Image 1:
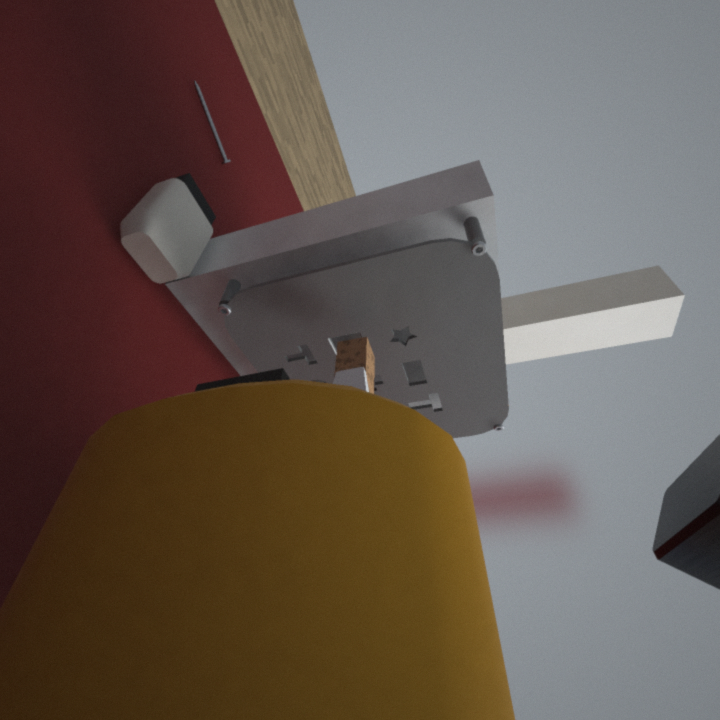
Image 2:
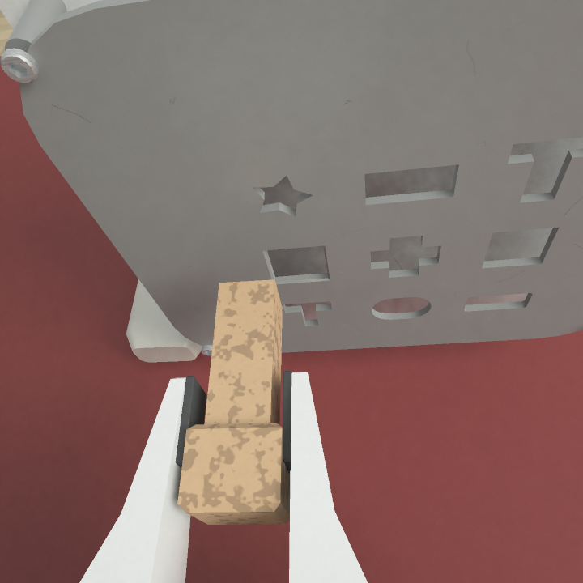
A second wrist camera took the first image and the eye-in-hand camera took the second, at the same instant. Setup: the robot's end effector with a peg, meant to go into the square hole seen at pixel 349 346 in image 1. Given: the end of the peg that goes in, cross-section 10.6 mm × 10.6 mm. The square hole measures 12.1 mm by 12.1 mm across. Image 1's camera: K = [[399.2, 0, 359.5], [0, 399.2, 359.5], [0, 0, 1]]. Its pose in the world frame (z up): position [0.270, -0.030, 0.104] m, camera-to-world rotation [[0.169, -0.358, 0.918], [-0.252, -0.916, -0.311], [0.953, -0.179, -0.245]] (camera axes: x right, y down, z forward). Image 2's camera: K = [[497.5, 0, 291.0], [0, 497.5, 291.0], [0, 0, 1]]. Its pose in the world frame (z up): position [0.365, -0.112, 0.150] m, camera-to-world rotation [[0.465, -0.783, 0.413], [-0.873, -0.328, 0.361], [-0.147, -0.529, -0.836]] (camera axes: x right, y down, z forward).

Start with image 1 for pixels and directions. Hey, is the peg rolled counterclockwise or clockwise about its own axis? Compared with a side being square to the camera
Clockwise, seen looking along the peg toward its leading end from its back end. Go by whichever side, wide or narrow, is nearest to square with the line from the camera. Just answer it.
Counterclockwise
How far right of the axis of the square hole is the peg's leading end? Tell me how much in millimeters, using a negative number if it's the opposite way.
3
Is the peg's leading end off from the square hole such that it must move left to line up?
Yes
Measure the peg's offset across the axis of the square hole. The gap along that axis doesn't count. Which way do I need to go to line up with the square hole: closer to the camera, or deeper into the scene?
Deeper into the scene.
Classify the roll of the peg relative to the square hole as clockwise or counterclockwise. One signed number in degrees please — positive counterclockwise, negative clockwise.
-2
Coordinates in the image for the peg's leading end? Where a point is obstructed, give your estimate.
(356, 349)
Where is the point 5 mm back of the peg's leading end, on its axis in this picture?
(355, 359)
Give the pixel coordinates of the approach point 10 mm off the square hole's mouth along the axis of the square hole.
(347, 365)
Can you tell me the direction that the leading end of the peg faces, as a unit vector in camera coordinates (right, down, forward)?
[0.03, -0.74, 0.67]
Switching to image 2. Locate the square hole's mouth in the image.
(297, 266)
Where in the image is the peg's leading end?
(252, 296)
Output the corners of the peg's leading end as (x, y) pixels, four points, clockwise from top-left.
(219, 282), (274, 279), (282, 308), (231, 310)
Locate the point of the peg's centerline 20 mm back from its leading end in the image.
(246, 393)
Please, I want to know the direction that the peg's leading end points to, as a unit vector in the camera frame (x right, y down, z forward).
[0.01, -0.85, 0.53]
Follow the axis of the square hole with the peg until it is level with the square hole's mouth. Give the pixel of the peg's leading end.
(254, 252)
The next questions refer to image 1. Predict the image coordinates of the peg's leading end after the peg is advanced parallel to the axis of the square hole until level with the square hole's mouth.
(357, 329)
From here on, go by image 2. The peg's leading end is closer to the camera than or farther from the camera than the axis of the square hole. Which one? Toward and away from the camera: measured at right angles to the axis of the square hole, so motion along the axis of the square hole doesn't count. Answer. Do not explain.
Closer
